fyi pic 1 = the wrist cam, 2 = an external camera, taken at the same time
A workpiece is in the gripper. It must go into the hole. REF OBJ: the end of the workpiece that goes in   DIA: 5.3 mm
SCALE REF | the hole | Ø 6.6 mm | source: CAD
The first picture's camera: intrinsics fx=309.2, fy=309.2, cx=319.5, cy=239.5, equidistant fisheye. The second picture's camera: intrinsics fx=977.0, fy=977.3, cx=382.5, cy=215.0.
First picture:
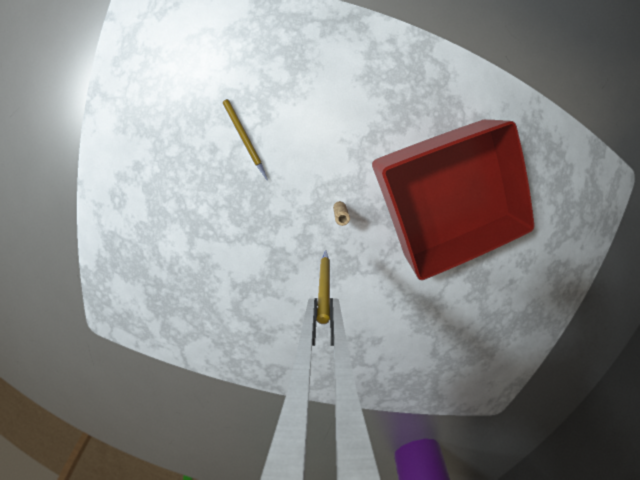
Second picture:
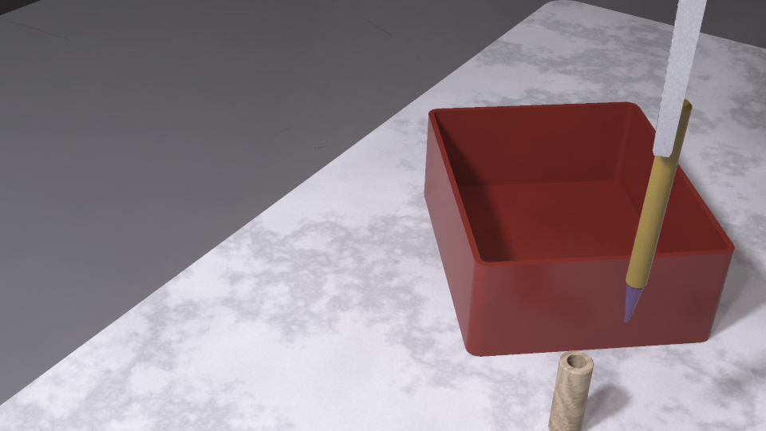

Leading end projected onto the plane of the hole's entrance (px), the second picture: [609, 397]
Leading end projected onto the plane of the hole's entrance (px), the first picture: [324, 234]
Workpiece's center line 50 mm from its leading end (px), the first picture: [324, 289]
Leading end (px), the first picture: [325, 250]

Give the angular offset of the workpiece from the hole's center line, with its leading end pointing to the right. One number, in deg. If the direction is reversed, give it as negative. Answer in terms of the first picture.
2.3
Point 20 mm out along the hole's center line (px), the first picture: [344, 227]
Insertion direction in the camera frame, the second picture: [-0.02, 0.82, 0.57]

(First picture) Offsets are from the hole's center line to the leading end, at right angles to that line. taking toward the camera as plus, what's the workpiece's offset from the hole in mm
-10 mm

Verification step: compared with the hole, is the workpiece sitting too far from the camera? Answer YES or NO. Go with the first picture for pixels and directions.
YES
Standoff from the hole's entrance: 32 mm
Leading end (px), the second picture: [626, 321]
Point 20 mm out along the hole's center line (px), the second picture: [585, 316]
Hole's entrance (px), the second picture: [576, 361]
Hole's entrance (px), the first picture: [342, 218]

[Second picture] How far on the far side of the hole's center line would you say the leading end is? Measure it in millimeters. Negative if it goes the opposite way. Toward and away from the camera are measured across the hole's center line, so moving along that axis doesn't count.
-13
